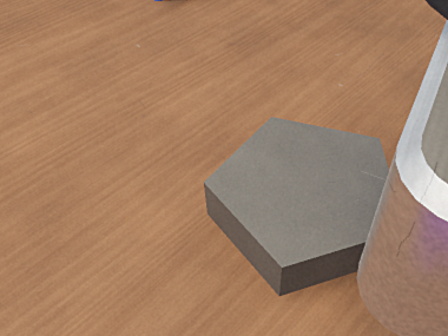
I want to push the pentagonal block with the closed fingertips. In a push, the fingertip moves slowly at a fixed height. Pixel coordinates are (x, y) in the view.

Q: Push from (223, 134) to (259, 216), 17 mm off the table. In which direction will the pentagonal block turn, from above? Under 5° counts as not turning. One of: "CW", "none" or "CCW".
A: CCW

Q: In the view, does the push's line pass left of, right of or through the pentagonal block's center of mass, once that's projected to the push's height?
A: Left of it

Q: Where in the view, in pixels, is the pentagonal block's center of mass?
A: (305, 197)
